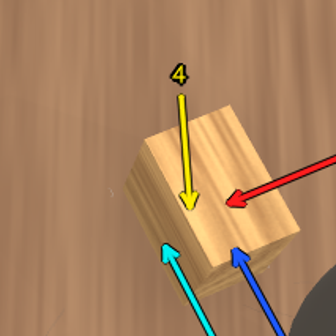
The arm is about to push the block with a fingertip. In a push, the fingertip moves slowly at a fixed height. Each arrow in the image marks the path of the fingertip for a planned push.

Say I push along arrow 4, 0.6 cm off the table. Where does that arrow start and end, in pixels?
From (181, 96) to (190, 206)

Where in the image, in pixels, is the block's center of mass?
(205, 208)

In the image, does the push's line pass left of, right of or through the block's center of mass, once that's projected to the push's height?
Through it

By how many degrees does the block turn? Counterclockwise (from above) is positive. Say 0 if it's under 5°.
0
